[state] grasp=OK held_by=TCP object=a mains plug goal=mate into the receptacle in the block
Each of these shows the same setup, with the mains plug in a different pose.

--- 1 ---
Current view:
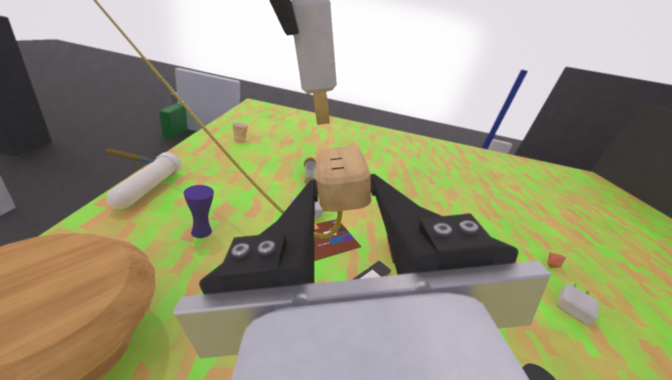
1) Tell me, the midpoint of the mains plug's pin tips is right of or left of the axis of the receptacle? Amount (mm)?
Left, 5 mm
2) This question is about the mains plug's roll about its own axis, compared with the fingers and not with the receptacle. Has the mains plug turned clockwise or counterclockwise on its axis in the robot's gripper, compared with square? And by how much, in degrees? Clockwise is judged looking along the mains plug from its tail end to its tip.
Counterclockwise, 23.4°
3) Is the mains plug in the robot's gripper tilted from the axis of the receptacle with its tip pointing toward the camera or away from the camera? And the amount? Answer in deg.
Away, 5.4°
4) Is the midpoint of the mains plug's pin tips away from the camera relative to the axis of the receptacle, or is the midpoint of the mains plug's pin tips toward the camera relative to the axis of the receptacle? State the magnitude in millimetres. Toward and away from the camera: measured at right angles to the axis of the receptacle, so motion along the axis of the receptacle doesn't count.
0 mm
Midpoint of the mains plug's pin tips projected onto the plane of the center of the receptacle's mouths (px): [327, 164]

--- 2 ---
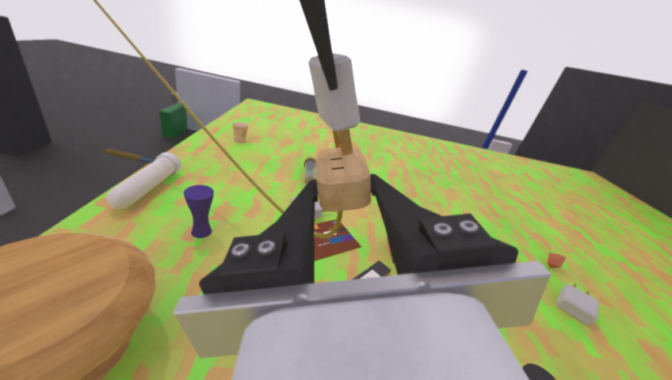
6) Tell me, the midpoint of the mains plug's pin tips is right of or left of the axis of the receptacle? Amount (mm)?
Right, 5 mm
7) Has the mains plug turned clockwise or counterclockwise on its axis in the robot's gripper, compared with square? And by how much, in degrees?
Counterclockwise, 13.1°
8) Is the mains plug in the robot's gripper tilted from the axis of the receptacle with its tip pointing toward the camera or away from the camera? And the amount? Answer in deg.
Away, 2.5°
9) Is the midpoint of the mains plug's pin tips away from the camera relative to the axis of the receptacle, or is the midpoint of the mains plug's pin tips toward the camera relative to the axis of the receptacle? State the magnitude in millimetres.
Away, 13 mm
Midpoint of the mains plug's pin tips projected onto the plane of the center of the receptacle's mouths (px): [344, 154]

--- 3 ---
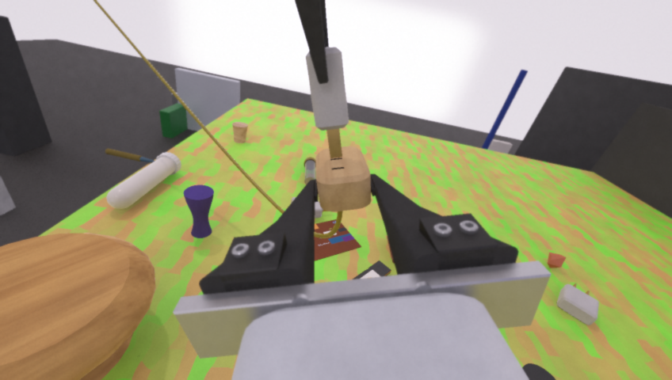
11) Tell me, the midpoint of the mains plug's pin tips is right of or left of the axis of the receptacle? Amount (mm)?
0 mm
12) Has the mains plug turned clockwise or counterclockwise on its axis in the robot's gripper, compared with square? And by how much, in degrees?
Counterclockwise, 3.2°
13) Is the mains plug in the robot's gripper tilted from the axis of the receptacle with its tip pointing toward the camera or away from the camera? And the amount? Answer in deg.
Toward, 1.5°
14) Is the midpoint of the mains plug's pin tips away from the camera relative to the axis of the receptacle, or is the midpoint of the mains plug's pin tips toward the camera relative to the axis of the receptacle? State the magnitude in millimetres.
0 mm
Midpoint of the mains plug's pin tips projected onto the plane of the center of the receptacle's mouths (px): [336, 163]

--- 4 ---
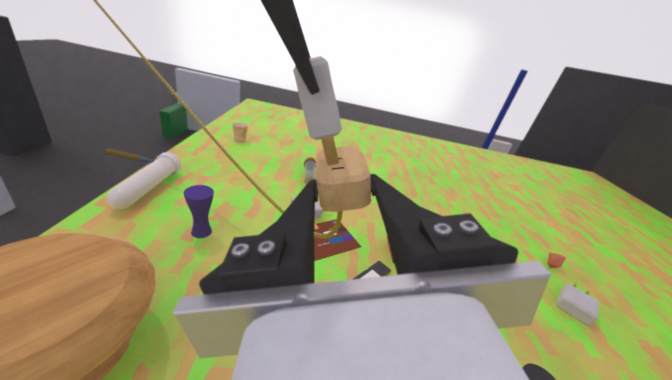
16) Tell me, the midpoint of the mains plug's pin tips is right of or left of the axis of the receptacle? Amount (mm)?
Left, 2 mm
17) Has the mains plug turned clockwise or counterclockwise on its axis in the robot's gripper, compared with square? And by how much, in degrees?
0.0°
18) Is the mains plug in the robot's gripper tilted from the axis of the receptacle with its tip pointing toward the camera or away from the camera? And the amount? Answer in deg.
Toward, 1.1°
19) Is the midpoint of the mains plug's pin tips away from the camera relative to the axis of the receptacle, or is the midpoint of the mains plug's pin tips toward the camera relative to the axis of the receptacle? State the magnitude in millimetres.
0 mm
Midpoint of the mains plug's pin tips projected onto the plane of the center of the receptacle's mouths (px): [333, 163]
